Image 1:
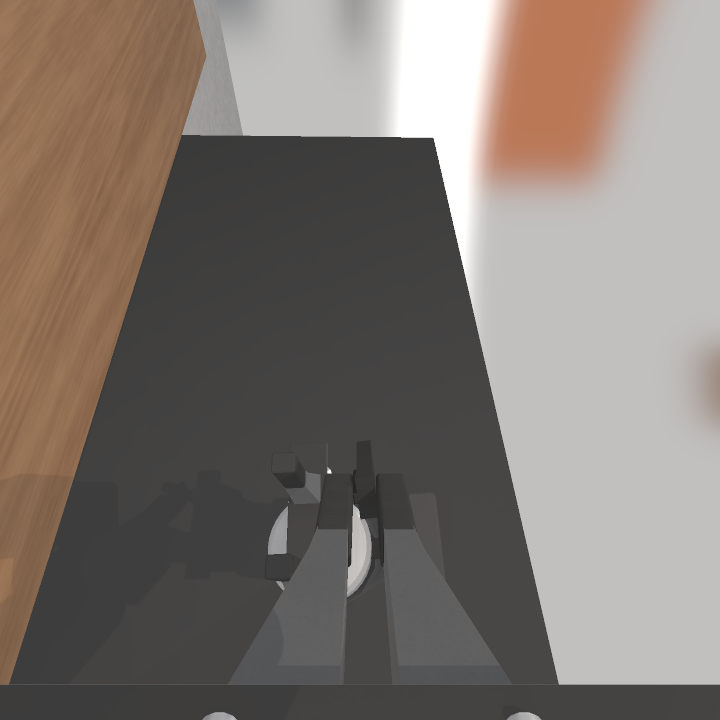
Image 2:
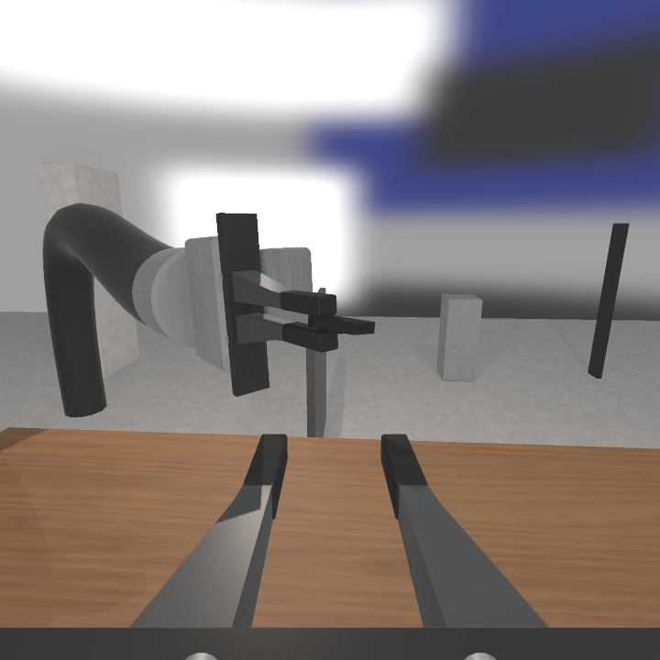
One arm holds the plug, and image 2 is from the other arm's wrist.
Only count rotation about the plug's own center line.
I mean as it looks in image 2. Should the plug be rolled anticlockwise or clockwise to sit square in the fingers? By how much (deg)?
7 deg anticlockwise
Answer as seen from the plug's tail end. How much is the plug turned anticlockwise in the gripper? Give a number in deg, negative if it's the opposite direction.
+7
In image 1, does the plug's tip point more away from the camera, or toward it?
Away
